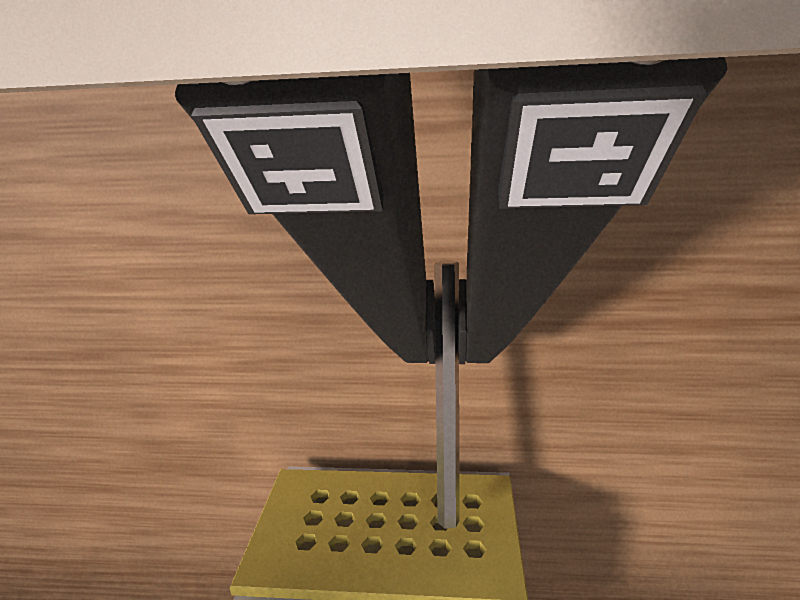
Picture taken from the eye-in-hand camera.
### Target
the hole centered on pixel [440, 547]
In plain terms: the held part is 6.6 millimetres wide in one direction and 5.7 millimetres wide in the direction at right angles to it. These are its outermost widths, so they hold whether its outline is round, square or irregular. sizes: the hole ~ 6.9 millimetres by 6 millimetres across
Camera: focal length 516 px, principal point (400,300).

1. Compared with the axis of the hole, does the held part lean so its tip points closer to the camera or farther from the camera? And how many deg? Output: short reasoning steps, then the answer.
Tip at (448,522)
50 mm back along its center line: (447,363)
If it were straight, that would be at (447,379)
The difference has a component of 18.3 px farther from the camera
At about 1.99 px/mm, that's 18.3 / 1.99 = 9.2 mm
Its tail end leans asin(9.2 / 50) = 11° that way, so its tip points closer to the camera
So: 11° closer
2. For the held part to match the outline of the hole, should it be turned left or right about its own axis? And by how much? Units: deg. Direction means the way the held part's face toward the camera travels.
10° left
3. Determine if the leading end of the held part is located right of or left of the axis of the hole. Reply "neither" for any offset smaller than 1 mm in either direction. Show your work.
Tip at (448,522), hole at (440,547)
Gap along the axis ≈ 6.3 mm
Pushed straight in, it lands at (448,538)
Its miss has a component of 8.8 px right
Scale that way ≈ 3.35 px/mm
Offset = 8.8 / 3.35 = 2.6 mm
So: right
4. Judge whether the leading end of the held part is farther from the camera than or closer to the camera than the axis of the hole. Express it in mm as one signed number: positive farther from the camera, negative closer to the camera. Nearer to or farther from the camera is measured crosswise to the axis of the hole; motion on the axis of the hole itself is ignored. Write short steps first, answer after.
Tip at (448,522), hole at (440,547)
Gap along the axis ≈ 6.3 mm
Pushed straight in, it lands at (448,538)
Its miss has a component of 9.4 px farther from the camera
Scale that way ≈ 2.79 px/mm
Offset = 9.4 / 2.79 = 3.4 mm
So: 3.4
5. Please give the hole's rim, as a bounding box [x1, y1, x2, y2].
[429, 539, 451, 556]
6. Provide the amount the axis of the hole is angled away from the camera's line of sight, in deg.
41
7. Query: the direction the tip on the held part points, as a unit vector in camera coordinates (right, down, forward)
[0.03, 0.97, 0.23]
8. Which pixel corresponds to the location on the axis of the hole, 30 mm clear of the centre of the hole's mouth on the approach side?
(438,468)
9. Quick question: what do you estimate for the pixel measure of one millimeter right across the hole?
3.4
